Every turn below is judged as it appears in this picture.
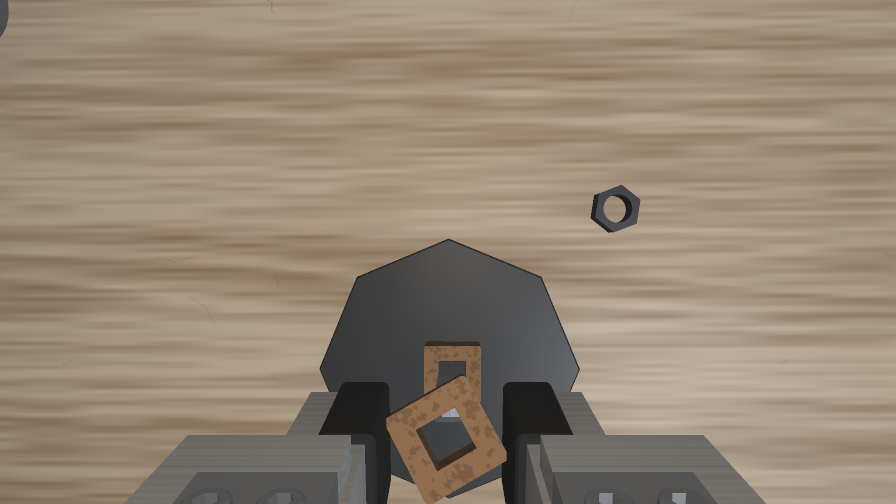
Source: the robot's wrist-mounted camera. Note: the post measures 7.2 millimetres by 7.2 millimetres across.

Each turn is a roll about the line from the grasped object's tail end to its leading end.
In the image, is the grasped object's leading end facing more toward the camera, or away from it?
away

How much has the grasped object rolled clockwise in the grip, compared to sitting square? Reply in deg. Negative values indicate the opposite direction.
-29
